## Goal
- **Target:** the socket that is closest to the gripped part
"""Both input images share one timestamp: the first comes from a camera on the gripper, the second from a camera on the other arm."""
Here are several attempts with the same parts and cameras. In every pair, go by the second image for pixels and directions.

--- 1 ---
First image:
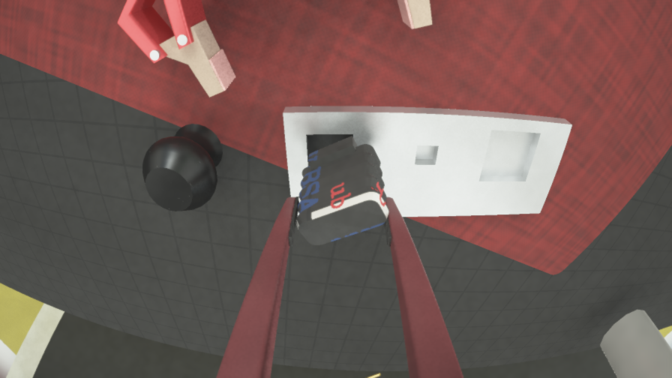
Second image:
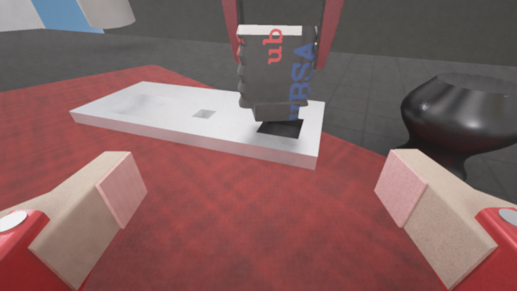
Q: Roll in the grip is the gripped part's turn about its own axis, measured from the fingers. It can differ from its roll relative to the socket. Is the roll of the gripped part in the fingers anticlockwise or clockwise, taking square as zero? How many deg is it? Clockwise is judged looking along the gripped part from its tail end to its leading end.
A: anticlockwise, 25.9 degrees

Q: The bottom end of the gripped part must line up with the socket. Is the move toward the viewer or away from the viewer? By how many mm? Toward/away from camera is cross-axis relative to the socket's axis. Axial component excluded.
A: toward, 1.0 mm

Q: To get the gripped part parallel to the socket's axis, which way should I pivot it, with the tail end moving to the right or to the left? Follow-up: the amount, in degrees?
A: left, 0.8 degrees
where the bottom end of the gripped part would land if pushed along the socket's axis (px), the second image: [272, 124]
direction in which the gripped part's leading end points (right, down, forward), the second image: [-0.02, 0.86, 0.51]

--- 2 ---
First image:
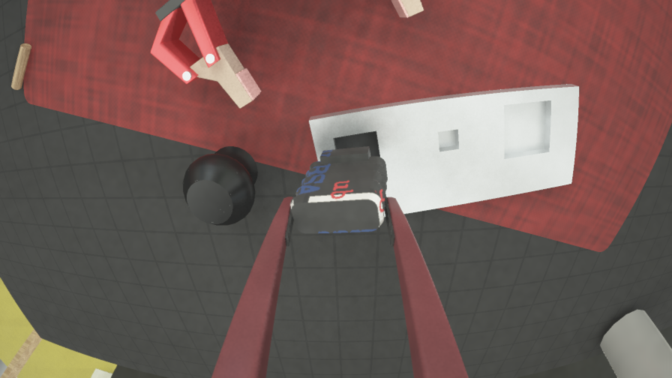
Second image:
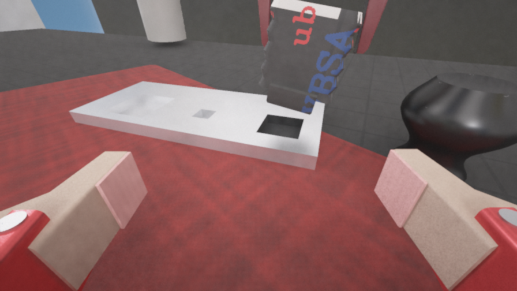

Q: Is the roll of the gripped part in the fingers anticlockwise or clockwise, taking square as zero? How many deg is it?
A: anticlockwise, 9.9 degrees

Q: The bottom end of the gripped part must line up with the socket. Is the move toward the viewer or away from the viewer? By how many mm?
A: 0.0 mm

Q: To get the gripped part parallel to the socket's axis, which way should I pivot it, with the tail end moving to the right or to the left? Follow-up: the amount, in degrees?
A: left, 9.2 degrees
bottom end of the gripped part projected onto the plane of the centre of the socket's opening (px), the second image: [289, 125]
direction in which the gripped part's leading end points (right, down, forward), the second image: [-0.15, 0.80, 0.58]

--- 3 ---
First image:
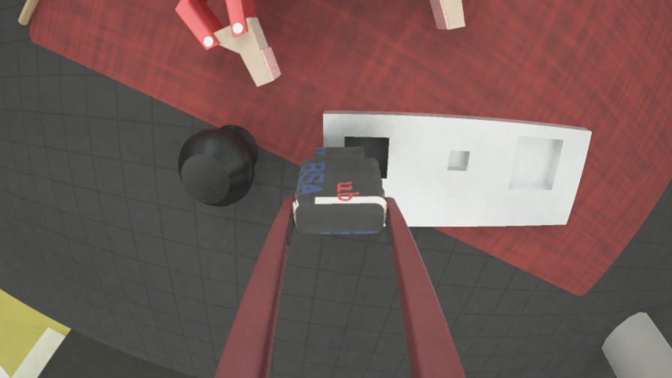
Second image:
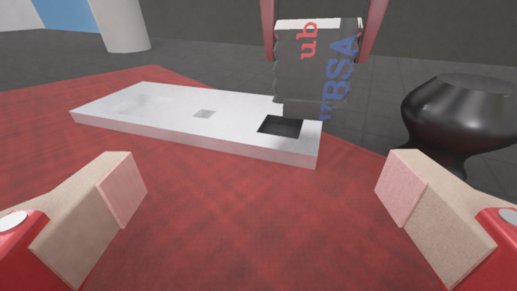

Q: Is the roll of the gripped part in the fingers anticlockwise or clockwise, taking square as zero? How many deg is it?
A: anticlockwise, 0.9 degrees

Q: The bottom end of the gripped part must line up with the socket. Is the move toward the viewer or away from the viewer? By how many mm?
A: away, 0.3 mm

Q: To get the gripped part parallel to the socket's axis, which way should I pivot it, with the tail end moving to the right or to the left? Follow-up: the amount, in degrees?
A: right, 1.4 degrees
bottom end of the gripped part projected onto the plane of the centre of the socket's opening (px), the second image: [305, 127]
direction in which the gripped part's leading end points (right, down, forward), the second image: [0.01, 0.88, 0.47]
